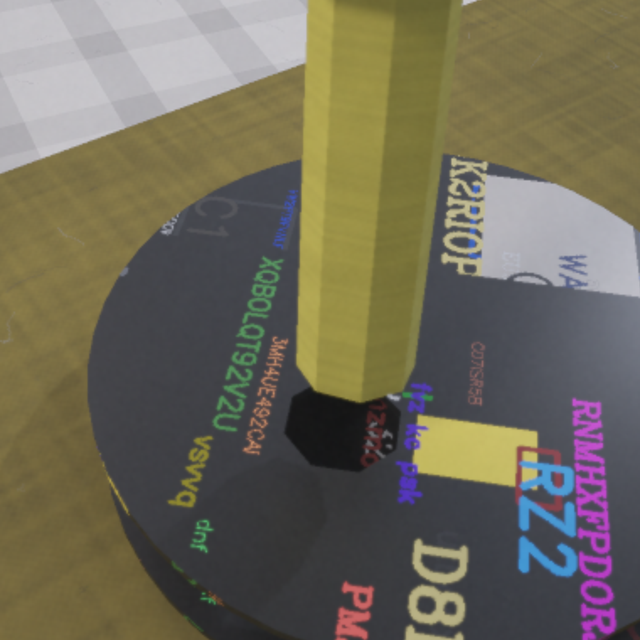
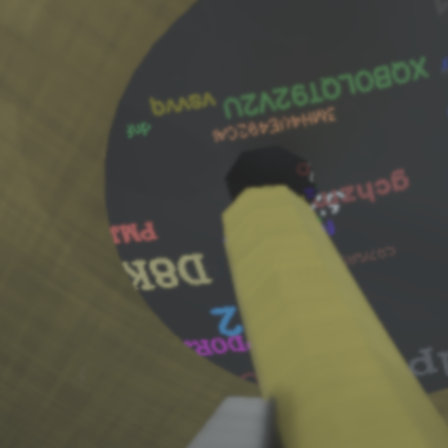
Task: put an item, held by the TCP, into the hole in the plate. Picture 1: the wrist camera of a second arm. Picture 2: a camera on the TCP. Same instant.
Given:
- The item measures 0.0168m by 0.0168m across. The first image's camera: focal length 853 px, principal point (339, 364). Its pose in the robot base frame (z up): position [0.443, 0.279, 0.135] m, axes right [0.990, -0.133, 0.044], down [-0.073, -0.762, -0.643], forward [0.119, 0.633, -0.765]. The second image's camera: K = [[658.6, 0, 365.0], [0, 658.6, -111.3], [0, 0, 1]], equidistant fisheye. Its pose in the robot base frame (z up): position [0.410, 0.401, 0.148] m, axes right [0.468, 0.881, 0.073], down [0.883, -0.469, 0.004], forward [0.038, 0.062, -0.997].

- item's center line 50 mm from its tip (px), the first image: (383, 26)
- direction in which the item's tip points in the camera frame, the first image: [-0.05, 0.80, 0.60]

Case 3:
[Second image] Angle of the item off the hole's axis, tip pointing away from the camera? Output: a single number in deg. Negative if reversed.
6

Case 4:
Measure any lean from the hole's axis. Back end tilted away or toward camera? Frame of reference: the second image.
toward
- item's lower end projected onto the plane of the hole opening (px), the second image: (272, 192)
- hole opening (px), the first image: (343, 422)

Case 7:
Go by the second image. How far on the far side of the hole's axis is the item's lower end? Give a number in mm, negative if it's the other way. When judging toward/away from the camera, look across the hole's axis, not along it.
1.2

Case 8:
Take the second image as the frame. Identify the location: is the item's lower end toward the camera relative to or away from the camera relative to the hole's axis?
away
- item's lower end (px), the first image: (355, 364)
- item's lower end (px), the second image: (268, 226)
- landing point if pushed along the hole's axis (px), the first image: (350, 423)
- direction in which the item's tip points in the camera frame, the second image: [-0.29, 0.07, 0.96]

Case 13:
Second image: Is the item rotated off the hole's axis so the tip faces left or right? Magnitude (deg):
left, 12°

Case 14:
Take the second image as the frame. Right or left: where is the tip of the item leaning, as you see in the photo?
left
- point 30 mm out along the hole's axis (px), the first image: (353, 295)
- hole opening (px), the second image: (271, 187)
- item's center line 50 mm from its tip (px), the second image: (333, 384)
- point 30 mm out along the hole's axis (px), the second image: (261, 262)
